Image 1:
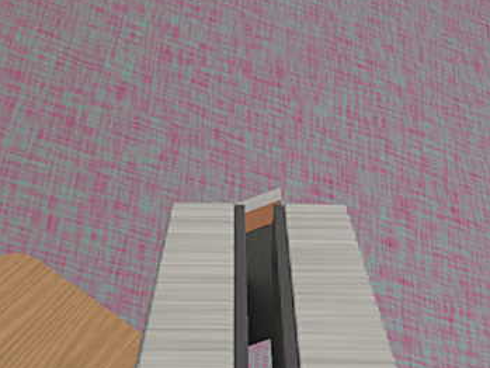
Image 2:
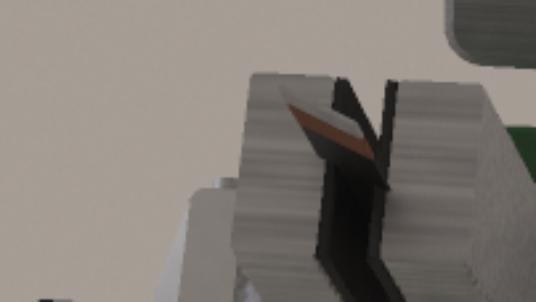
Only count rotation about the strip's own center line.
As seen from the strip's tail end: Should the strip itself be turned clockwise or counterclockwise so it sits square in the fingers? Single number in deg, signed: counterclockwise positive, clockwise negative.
-23.3

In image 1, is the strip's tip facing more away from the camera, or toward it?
Away

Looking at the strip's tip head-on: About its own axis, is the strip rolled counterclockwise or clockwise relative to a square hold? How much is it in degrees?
23.3° clockwise
